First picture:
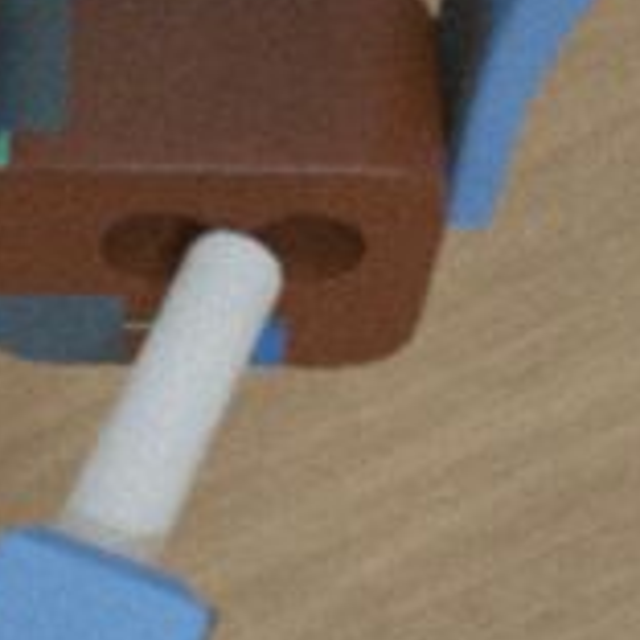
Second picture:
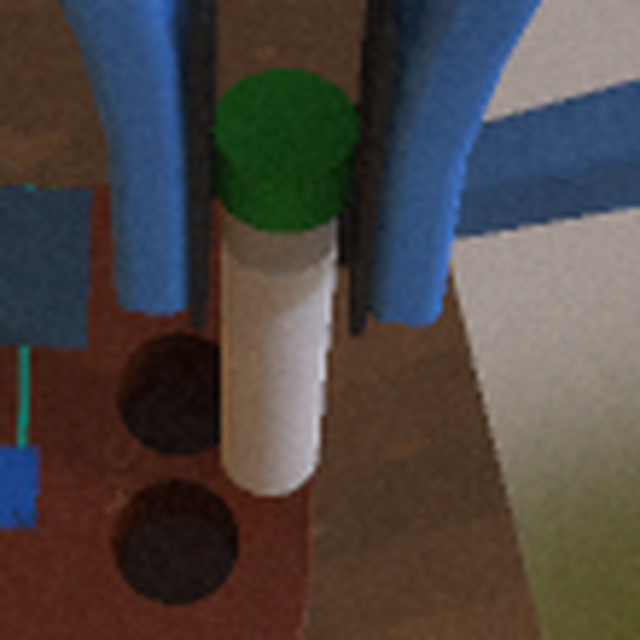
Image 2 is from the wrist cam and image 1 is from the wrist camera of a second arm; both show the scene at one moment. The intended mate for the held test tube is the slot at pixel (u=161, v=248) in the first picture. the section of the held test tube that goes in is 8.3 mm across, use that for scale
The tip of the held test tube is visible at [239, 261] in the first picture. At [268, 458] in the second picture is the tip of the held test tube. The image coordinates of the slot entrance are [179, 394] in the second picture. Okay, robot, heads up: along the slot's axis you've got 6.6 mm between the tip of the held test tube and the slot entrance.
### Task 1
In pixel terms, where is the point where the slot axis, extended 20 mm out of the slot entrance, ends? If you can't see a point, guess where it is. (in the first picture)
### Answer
[156, 440]
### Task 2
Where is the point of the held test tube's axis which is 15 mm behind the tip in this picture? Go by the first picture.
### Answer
[171, 403]
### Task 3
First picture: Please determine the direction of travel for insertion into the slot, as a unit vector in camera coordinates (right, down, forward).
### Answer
[0.02, -0.91, 0.42]
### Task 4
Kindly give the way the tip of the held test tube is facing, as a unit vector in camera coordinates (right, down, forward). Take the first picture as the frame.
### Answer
[0.39, -0.84, 0.38]
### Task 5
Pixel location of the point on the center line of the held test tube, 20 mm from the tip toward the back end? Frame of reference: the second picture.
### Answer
[276, 317]
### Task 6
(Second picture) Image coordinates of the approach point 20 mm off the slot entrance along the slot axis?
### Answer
[176, 337]
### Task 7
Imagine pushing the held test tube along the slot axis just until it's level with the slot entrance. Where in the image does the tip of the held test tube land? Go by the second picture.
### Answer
[266, 473]
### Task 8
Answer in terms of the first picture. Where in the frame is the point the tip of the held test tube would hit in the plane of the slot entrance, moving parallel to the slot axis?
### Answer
[239, 198]
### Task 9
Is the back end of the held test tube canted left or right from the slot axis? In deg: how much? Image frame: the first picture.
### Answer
22° left
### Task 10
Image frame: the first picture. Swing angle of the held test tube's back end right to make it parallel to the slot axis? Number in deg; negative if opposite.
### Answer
22
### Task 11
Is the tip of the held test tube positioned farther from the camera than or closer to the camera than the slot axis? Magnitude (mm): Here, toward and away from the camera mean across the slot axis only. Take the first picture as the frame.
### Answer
7.8 mm closer
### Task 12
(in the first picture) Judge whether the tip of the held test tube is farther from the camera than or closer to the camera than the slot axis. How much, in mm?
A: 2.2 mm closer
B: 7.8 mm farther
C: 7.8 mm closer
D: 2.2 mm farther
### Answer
C
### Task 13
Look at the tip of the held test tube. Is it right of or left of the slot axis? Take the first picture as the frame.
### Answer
Right
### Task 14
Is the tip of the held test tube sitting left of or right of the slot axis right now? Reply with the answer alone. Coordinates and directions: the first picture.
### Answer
Right
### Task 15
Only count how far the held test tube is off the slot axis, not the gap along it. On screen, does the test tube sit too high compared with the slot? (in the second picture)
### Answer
No
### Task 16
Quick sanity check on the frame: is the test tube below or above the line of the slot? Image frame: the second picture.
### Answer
Below
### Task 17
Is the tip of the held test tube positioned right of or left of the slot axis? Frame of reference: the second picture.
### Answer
Right
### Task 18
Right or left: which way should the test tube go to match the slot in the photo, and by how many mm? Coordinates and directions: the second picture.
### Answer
Left, 7.7 mm
